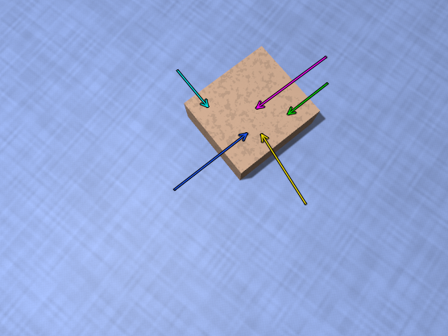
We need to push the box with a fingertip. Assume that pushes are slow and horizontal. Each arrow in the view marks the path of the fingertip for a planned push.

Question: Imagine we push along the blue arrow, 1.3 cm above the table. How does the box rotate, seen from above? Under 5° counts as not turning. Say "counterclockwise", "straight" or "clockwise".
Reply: counterclockwise
